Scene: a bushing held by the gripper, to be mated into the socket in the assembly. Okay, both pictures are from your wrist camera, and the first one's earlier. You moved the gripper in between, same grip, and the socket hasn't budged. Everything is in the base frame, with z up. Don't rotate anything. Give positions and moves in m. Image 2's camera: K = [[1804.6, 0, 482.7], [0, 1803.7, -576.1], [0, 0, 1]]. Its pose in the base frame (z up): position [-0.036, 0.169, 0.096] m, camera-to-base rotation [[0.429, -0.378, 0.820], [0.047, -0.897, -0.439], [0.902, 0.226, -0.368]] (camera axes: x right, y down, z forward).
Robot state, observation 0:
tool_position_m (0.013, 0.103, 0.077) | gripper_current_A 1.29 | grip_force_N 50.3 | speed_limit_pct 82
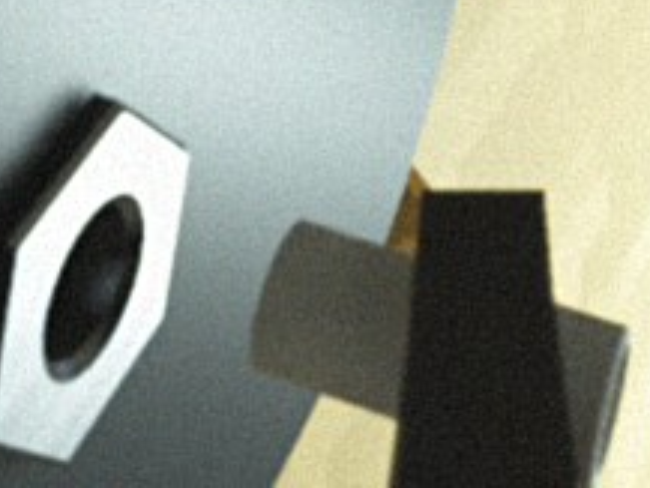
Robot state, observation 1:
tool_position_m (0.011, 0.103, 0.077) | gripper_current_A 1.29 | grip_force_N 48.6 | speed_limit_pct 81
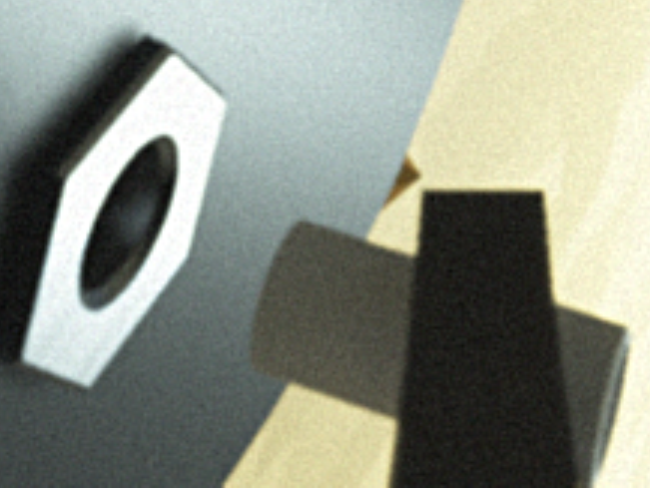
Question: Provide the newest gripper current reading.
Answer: 1.29 A

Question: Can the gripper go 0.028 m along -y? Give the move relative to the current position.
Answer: (0.000, -0.028, 0.000)

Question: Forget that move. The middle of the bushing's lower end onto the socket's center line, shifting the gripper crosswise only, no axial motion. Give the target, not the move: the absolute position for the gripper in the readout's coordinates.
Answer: (0.011, 0.103, 0.077)

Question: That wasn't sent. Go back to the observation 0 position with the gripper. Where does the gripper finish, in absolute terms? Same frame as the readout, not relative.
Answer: (0.013, 0.103, 0.077)
